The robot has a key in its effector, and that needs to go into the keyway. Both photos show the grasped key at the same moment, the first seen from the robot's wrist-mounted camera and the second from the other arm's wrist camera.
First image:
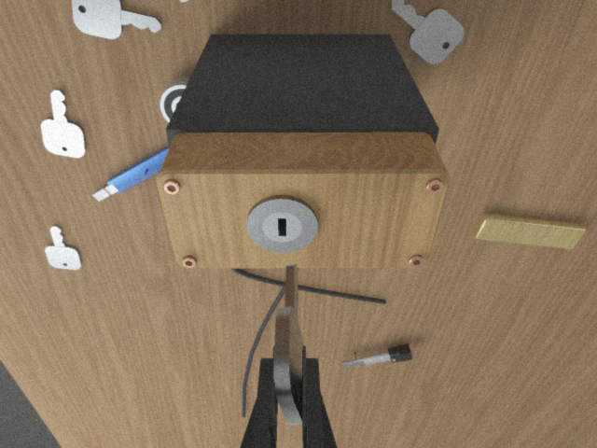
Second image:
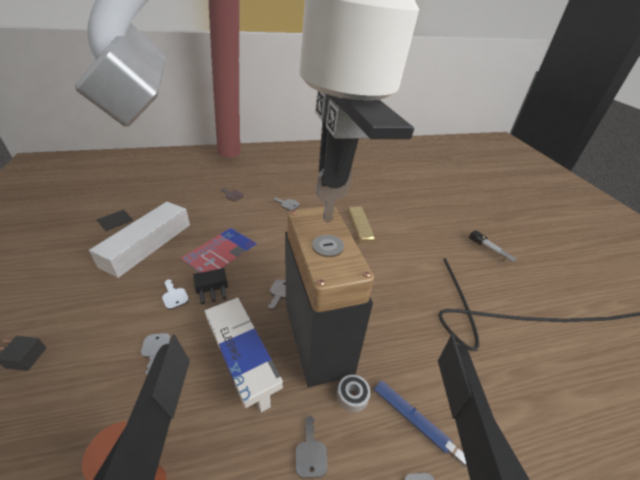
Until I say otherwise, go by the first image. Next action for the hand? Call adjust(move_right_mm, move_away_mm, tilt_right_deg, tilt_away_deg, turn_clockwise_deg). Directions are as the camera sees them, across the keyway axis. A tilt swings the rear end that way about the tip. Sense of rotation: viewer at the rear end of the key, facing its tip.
adjust(-3.7, 1.0, 0, -4, 10)

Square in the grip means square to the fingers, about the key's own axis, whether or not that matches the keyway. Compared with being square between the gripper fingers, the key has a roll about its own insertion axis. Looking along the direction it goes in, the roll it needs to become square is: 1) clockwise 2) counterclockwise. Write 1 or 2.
1

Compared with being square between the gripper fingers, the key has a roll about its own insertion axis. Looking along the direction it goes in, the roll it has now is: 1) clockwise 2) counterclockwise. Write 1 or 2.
2

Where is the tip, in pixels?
[292, 266]

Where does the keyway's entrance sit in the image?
[282, 227]

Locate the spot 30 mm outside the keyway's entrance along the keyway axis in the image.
[279, 293]

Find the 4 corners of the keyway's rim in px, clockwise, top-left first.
[277, 218], [286, 218], [286, 236], [278, 236]

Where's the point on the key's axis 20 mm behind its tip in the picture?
[291, 320]

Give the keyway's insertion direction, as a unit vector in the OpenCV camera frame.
[-0.01, -0.65, 0.76]

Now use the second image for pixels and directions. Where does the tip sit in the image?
[327, 221]

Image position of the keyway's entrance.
[328, 244]

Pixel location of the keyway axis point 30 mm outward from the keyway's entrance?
[331, 213]

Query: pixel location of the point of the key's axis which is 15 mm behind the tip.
[330, 205]

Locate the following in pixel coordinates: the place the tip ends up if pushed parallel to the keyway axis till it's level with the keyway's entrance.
[325, 241]

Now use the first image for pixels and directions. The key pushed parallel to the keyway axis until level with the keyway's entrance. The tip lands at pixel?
[292, 225]
